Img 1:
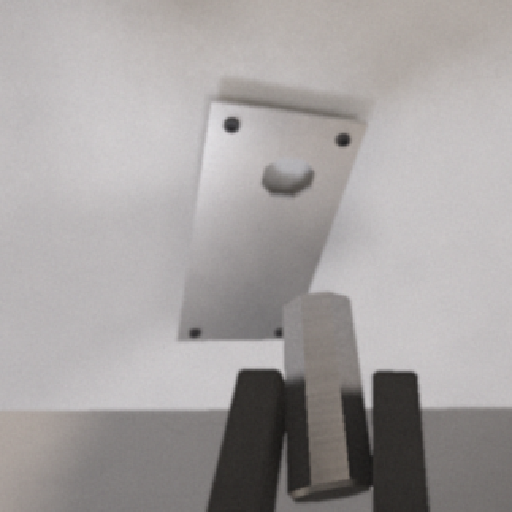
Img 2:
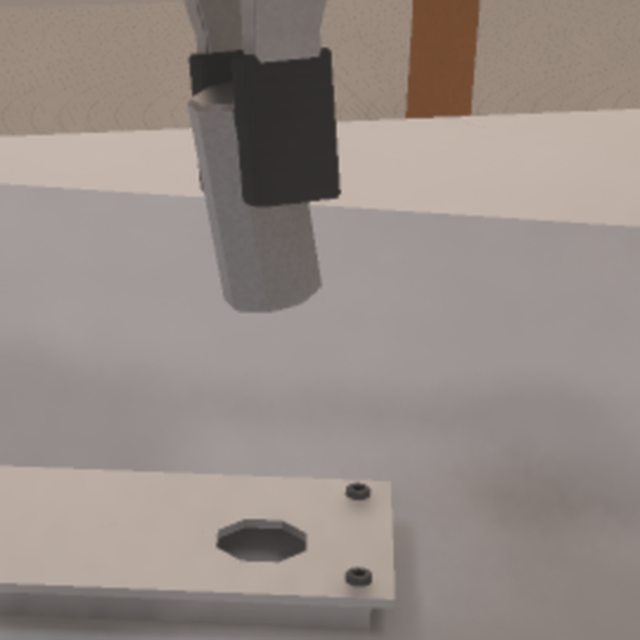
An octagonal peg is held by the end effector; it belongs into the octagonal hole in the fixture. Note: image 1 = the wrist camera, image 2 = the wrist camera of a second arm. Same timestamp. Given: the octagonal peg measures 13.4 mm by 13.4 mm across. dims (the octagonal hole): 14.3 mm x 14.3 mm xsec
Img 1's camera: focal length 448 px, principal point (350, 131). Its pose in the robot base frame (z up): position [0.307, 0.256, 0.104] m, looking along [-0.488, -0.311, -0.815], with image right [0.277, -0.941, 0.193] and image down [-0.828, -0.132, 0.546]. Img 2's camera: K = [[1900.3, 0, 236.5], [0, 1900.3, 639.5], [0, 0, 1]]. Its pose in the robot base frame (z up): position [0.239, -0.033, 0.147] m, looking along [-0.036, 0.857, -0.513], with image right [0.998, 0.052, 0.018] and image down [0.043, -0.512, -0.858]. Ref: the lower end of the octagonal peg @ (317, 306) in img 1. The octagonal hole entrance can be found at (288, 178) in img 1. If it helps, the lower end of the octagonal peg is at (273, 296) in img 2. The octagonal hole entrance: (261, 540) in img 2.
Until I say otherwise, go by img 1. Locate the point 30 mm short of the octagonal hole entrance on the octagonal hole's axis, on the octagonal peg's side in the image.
(299, 263)
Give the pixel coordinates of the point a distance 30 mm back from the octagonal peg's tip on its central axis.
(332, 493)
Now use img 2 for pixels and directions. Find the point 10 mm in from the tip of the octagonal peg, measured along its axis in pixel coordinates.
(262, 230)
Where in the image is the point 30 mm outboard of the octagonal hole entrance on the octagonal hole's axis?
(266, 362)
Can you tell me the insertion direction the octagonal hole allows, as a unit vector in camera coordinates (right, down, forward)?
[-0.02, 0.86, 0.51]
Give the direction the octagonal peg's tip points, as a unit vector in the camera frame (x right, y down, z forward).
[0.17, 0.85, 0.49]
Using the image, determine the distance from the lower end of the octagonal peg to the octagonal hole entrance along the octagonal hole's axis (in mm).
41 mm
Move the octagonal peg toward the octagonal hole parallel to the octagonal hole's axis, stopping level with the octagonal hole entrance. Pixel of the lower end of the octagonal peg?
(266, 547)
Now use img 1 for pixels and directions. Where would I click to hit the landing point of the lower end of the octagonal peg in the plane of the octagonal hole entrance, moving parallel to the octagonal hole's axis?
(297, 177)
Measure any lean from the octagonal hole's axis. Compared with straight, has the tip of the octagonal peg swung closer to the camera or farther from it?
closer
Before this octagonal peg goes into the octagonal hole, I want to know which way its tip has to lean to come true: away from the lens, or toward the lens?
Away from the lens
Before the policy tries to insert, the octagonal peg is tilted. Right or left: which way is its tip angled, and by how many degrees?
Right, 4 degrees
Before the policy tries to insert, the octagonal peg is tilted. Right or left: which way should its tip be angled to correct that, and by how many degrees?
Left, 4 degrees
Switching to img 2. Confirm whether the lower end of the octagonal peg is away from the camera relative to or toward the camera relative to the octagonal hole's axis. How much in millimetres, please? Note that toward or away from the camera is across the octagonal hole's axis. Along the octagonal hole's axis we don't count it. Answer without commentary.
toward, 2 mm
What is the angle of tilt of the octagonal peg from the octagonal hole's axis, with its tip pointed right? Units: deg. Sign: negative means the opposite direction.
11
